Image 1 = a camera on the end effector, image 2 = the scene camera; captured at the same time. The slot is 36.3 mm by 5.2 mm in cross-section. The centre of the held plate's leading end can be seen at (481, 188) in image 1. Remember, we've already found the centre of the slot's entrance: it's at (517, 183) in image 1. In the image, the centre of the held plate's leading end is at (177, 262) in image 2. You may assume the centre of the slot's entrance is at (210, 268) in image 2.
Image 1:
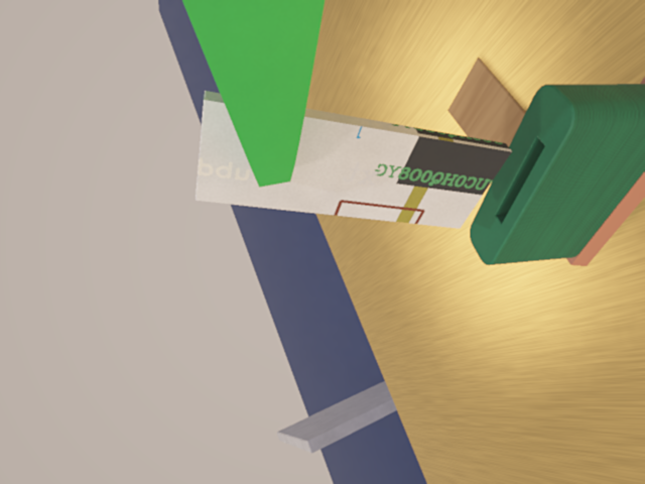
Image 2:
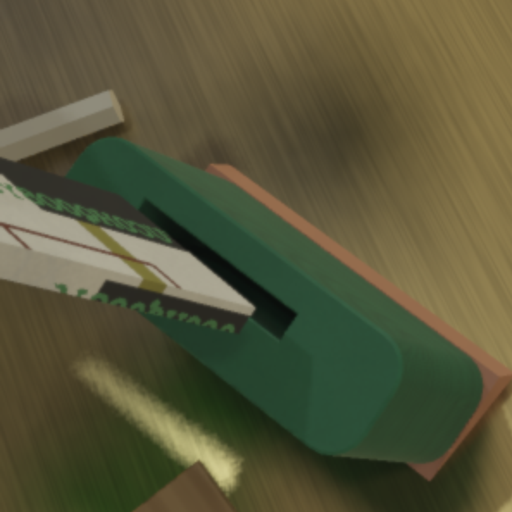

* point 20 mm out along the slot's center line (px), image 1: (467, 186)
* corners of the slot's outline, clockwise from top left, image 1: (536, 136), (544, 146), (500, 224), (495, 214)
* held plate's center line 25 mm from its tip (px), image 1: (419, 180)
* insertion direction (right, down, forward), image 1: [0.98, -0.07, 0.20]
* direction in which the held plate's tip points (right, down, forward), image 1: [0.96, 0.08, 0.28]
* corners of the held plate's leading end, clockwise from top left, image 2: (120, 194), (256, 308), (239, 334), (104, 219)
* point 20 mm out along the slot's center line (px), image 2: (150, 250)
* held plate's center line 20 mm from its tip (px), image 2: (94, 239)
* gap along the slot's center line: 13.5 mm
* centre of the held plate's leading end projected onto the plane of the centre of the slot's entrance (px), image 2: (217, 273)
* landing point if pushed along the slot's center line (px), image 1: (515, 187)

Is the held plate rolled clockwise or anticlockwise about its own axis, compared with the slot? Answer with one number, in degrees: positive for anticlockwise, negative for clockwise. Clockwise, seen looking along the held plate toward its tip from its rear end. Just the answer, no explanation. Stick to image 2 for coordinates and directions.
0

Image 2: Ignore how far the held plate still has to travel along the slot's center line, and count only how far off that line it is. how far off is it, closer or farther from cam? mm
closer, 1.5 mm

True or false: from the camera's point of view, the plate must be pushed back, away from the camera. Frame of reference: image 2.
True

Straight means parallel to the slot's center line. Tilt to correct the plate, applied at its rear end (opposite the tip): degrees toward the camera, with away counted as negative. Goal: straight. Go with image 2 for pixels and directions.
10°

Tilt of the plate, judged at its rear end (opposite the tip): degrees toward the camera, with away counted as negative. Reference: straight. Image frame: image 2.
-10°
